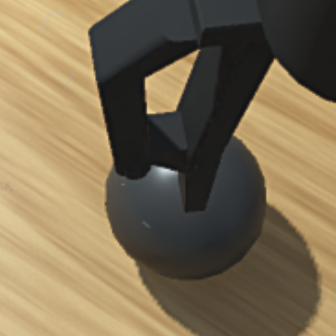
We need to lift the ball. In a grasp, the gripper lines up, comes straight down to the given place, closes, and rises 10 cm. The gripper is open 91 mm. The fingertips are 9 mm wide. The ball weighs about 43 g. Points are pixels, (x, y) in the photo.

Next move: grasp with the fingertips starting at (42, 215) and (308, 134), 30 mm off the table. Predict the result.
It's held firmly, and lifts cleanly.
